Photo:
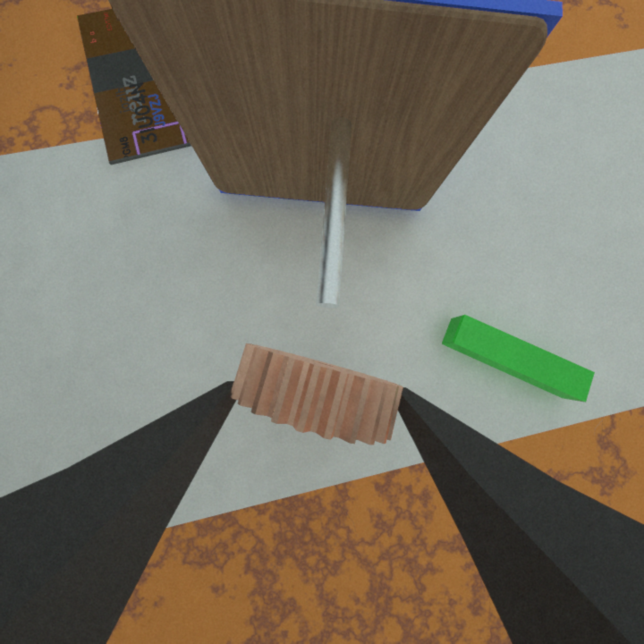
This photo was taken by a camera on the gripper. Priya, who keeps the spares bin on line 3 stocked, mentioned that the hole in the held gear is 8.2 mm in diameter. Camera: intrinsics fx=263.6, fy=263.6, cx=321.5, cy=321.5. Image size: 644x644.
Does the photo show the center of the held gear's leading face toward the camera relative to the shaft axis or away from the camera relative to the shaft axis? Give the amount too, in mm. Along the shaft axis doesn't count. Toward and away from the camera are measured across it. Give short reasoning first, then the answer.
Leading end at (323, 363), shaft at (327, 305)
Gap along the axis ≈ 19.2 mm
Pushed straight on, it lands at (328, 306)
Its miss has a component of 0.5 px away from the camera
Scale that way ≈ 0.58 px/mm
Offset = 0.5 / 0.58 = 0.9 mm
=> Away, 0.9 mm
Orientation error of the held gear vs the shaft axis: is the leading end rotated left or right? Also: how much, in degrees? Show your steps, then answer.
Leading end at (323, 363)
10 mm back along its center line: (315, 394)
If it were straight, that would be at (321, 395)
The difference has a component of 5.9 px left
At about 3.13 px/mm, that's 5.9 / 3.13 = 1.9 mm
Its rear end leans asin(1.9 / 10) = 11° that way, so its leading end points right
=> Right, 11 deg
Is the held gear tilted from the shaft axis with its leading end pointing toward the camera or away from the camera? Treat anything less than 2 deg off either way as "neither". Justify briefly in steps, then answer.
If it were straight, the held gear would be seen about 91° from end-on
It's seen about 92° from end-on
Its rear end leans 92 - 91 = 1° away from the camera, so its leading end points toward the camera
=> neither
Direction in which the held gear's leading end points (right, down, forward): [0.26, -0.96, 0.12]
